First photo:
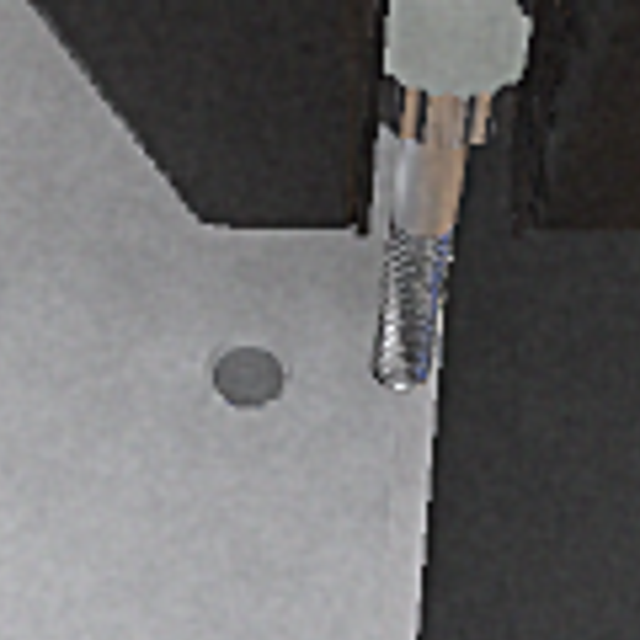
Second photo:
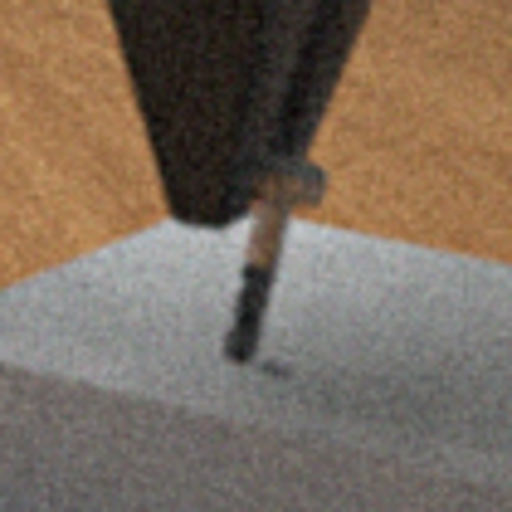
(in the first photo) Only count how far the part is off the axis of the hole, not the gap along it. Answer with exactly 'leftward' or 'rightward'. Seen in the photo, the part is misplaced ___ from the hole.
rightward
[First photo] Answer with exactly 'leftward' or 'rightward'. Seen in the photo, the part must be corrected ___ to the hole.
leftward
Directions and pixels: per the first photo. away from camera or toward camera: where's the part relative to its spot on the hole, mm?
toward camera, 1.3 mm
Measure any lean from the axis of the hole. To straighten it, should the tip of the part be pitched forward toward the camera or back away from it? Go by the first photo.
The tip should be pitched back away from the camera.
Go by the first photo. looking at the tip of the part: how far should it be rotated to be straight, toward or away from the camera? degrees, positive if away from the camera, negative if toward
+8°
